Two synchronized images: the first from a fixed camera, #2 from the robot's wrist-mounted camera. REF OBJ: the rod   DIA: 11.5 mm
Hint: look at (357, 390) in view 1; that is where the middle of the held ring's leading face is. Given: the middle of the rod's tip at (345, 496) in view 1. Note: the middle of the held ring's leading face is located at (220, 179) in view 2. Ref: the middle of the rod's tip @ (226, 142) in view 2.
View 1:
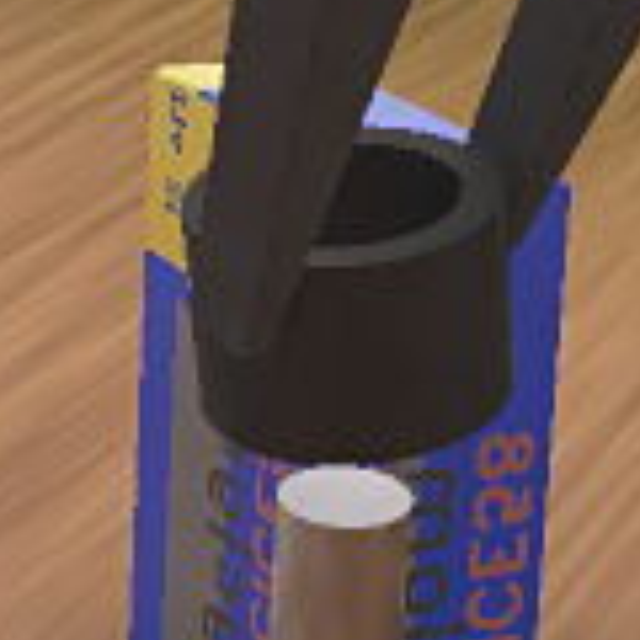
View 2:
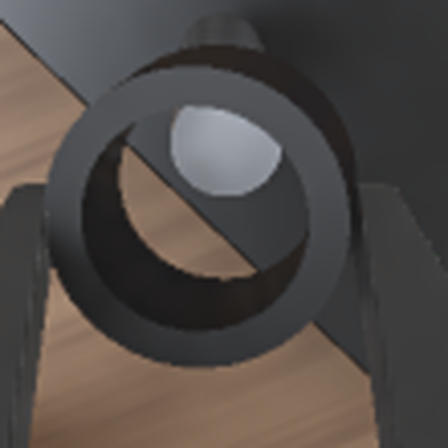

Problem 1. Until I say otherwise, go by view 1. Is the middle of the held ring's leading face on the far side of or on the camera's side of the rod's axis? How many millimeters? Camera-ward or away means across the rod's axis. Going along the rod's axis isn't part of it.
Camera's side, 1.3 mm
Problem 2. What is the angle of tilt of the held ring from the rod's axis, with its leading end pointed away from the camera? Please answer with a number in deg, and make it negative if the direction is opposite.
4
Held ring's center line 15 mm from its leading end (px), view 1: (345, 229)
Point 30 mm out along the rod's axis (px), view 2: (231, 223)
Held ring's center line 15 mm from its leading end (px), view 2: (199, 213)
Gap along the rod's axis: 10.7 mm
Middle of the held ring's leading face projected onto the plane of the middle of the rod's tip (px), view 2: (219, 154)
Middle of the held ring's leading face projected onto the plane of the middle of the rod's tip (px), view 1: (349, 504)
